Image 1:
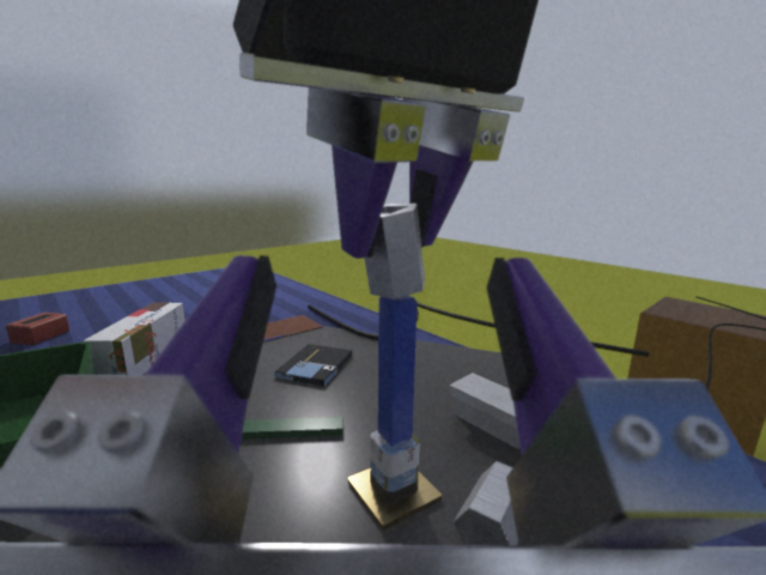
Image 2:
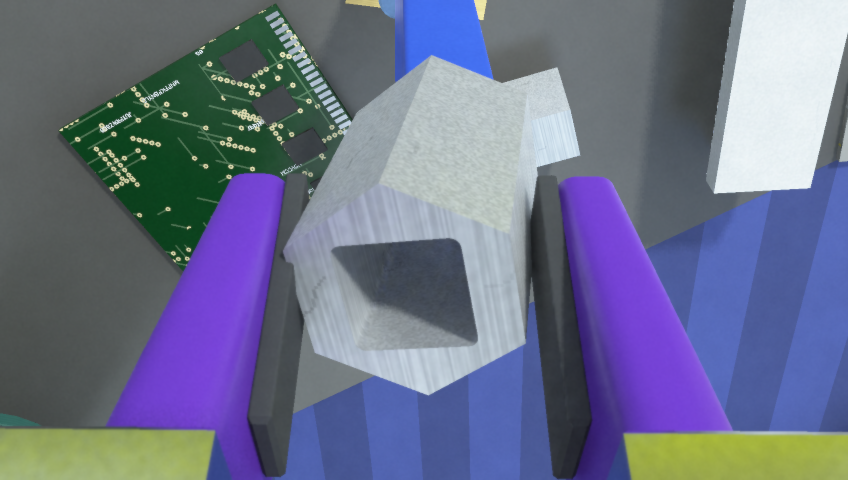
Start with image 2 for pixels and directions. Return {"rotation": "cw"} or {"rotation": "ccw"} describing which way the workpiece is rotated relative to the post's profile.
{"rotation": "ccw"}

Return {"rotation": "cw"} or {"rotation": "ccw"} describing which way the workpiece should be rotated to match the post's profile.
{"rotation": "cw"}

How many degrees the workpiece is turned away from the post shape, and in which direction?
18° counterclockwise

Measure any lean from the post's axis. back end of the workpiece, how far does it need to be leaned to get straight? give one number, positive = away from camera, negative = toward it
+2°

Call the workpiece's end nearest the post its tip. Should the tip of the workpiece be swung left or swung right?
It should be swung left.
